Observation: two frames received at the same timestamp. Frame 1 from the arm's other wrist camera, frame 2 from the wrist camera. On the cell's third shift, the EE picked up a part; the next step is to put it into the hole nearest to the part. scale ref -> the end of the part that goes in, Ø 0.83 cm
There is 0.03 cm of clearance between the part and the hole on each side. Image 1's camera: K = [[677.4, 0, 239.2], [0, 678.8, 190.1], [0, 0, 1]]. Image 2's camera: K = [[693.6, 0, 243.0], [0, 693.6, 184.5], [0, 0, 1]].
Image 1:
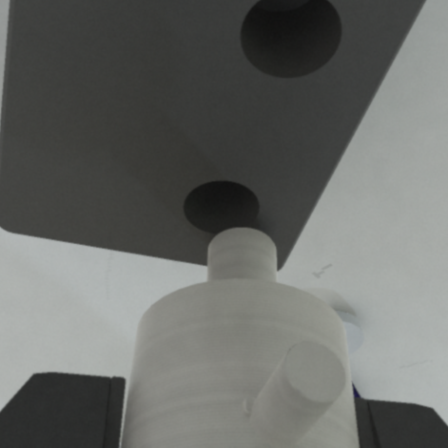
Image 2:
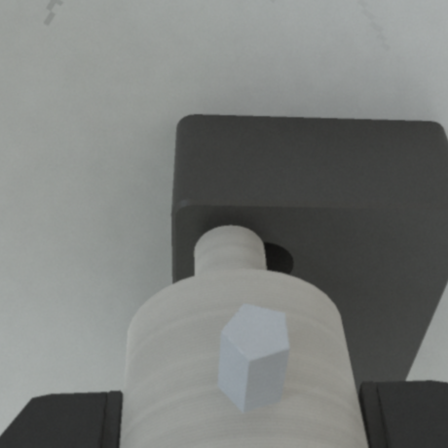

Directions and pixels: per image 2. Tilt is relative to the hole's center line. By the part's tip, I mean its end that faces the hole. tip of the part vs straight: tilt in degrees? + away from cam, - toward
+2°

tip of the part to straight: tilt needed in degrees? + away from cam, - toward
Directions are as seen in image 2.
-2°

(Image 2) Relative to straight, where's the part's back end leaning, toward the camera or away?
It's leaning toward the camera.

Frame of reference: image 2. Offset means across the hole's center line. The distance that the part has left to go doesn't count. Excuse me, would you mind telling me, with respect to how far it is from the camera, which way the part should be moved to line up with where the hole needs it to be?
Farther from the camera

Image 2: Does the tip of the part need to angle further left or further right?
Further right

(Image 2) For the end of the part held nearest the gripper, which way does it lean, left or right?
right

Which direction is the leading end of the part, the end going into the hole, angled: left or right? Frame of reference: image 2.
left

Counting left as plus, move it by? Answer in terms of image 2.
-4 mm
